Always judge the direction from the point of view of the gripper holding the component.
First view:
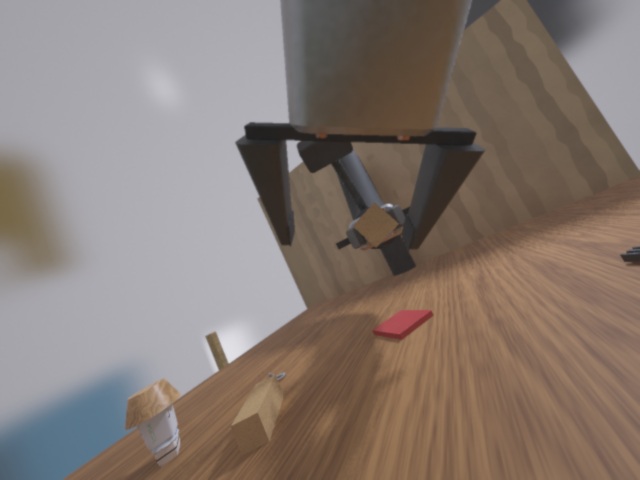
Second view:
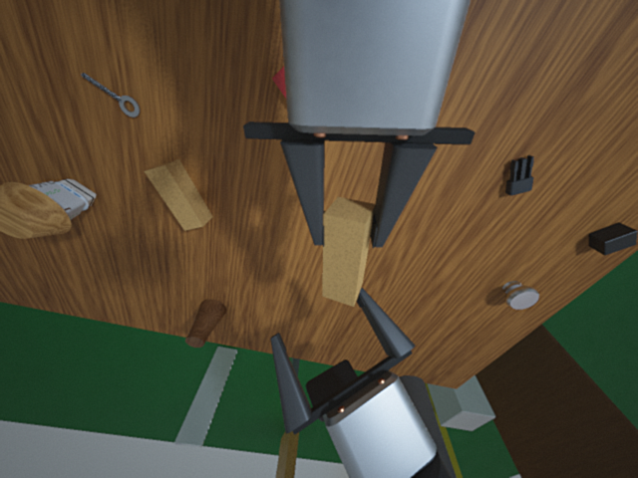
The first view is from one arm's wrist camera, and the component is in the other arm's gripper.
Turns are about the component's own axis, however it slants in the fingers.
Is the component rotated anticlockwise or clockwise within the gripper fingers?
clockwise
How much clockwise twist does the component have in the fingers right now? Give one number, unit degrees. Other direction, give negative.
20
